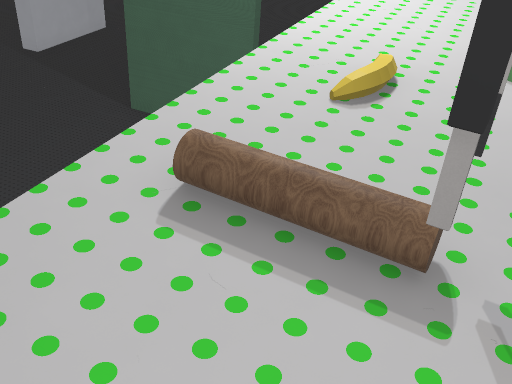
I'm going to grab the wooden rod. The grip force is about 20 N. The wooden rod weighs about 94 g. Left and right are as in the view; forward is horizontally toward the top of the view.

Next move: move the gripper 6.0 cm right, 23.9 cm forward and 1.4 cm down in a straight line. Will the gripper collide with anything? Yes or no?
No
